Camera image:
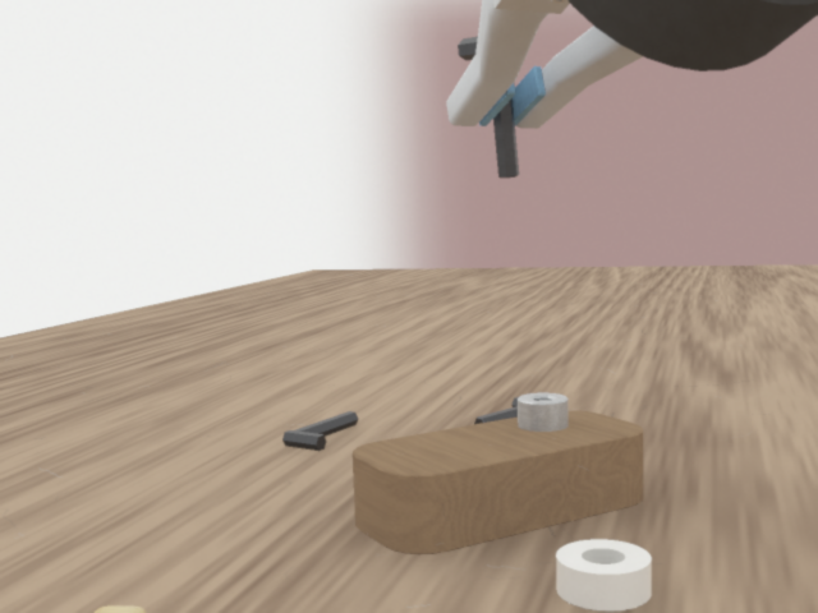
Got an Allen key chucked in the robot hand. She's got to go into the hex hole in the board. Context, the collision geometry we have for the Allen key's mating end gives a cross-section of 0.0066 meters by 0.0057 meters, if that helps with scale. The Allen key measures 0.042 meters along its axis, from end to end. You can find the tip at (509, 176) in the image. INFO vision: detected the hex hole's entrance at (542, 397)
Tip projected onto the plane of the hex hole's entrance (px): (514, 401)
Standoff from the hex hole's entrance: 69 mm
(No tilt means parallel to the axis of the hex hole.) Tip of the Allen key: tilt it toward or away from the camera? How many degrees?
Toward, 7.7°
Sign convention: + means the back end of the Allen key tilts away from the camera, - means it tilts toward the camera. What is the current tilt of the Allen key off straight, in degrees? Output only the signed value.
-7.7
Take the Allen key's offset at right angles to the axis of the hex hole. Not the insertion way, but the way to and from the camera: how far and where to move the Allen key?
5 mm farther from the camera
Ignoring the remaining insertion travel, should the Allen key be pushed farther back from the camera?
Yes.
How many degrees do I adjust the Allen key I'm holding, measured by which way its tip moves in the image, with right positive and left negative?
-3.8°
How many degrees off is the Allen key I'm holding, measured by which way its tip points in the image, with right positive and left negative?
3.8°
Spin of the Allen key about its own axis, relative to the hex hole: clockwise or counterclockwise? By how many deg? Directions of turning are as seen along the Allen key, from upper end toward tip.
Counterclockwise, 11.5 degrees
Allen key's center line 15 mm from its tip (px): (504, 126)
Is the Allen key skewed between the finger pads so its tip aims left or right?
Right
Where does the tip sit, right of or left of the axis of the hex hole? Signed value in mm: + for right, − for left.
-9
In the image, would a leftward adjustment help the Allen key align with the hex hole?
No
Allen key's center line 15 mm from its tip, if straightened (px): (508, 126)
